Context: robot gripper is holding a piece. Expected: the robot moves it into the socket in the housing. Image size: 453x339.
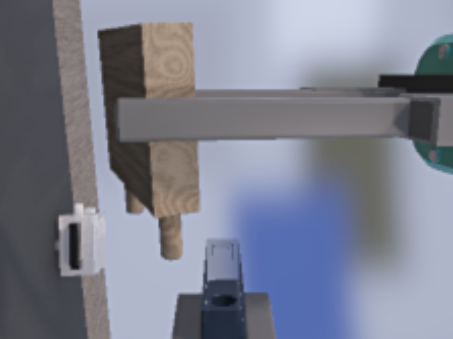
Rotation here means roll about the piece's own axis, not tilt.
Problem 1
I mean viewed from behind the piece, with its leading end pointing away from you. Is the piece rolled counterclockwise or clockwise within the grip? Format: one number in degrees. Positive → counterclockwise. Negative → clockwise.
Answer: 13
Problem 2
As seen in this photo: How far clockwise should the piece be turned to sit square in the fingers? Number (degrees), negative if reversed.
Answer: 13
